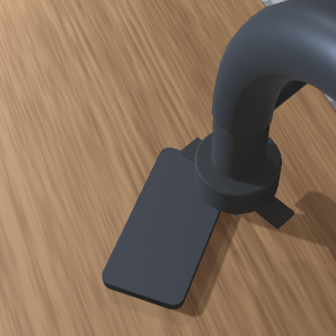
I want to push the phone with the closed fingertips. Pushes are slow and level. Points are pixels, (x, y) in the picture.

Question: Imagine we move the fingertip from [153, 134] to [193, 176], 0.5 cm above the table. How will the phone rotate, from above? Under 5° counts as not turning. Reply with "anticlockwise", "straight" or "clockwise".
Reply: clockwise
